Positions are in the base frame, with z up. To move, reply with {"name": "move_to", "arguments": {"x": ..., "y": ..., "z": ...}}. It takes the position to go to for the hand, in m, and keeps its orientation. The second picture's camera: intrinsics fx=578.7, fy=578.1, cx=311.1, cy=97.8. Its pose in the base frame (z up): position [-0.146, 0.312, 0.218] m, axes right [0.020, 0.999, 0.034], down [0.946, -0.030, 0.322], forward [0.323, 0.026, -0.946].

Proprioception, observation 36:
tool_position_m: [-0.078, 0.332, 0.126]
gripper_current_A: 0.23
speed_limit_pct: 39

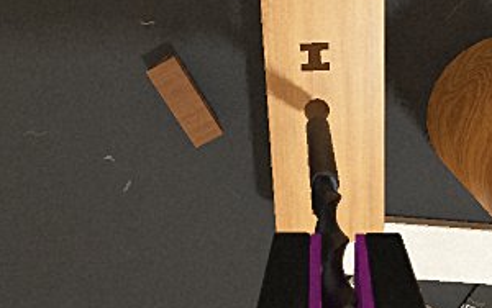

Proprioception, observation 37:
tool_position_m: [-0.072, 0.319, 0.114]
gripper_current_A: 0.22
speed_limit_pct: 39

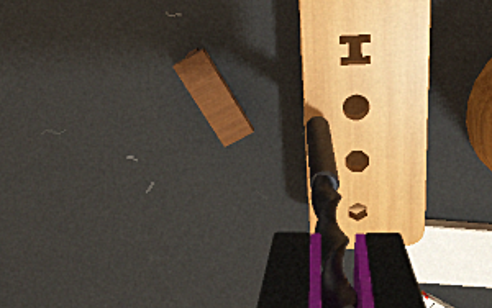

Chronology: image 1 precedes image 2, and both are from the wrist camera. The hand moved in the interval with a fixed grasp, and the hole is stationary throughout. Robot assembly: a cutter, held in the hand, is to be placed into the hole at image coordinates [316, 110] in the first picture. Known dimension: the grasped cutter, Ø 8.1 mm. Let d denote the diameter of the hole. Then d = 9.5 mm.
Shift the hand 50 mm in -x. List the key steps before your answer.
Now at [-0.072, 0.319, 0.114]
Move by [-0.050, 0.000, 0.000]
x: -0.072 - 0.050 = -0.122
y: 0.319 + 0.000 = 0.319
z: 0.114 + 0.000 = 0.114
Answer: {"name": "move_to", "arguments": {"x": -0.122, "y": 0.319, "z": 0.114}}
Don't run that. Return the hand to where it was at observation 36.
{"name": "move_to", "arguments": {"x": -0.078, "y": 0.332, "z": 0.126}}
